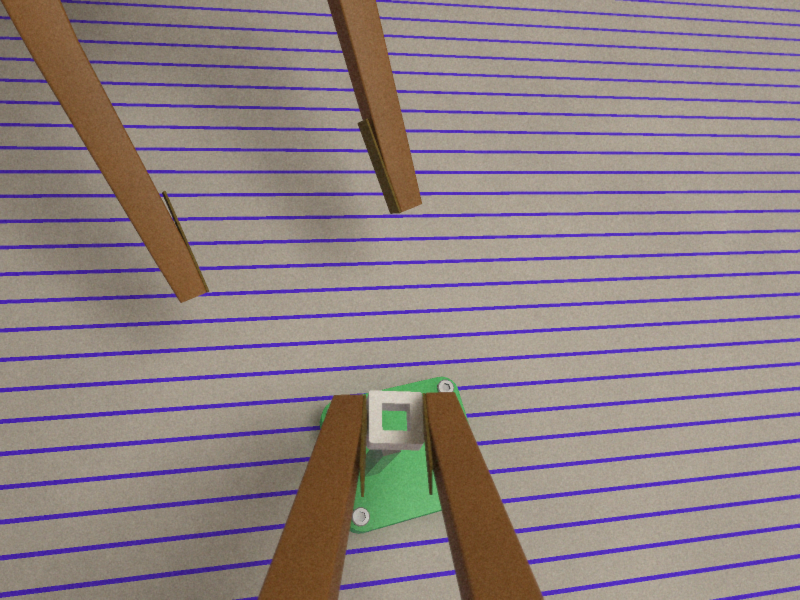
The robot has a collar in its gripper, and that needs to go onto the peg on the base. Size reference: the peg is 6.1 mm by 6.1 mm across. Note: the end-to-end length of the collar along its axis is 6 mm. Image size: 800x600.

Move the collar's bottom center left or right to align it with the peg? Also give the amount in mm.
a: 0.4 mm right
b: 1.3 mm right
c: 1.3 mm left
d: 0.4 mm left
b
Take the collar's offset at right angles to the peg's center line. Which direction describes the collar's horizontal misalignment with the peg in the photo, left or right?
Left
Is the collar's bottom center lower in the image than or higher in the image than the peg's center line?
Higher
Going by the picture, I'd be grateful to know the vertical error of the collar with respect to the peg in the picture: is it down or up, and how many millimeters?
Up, 3.8 mm
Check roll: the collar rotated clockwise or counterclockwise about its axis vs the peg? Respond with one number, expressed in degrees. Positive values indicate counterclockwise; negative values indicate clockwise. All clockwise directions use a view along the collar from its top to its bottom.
-15
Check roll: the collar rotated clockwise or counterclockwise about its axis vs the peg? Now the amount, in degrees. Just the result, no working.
15° clockwise
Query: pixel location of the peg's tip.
(389, 444)
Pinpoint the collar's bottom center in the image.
(393, 424)
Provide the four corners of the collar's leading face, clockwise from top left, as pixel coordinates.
(366, 398), (418, 399), (420, 450), (366, 449)
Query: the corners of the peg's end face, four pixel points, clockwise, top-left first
(378, 438), (396, 433), (401, 451), (383, 456)
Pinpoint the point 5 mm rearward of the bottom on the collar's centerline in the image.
(395, 418)
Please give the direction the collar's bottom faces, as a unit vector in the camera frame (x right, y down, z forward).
[-0.17, 0.50, 0.85]
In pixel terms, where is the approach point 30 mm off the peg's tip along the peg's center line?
(407, 424)
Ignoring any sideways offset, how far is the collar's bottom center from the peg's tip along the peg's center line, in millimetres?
Unclear when looking along the axis: roughly 0 to 20 mm. A look from the side would help.
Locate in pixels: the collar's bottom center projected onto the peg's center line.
(397, 436)
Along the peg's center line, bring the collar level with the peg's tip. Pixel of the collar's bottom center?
(386, 433)
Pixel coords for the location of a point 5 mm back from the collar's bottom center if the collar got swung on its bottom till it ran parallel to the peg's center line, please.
(395, 420)
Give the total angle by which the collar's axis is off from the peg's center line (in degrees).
7
